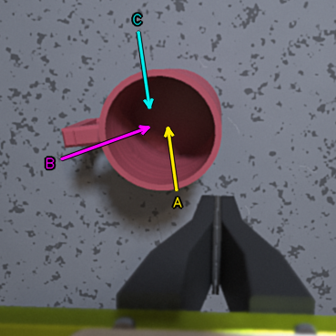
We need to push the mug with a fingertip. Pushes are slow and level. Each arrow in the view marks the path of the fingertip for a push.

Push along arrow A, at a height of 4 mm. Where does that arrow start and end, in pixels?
From (176, 190) to (168, 128)

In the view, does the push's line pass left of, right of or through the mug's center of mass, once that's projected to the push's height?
Through it

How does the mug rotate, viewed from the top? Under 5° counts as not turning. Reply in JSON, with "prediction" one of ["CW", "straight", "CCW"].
{"prediction": "straight"}
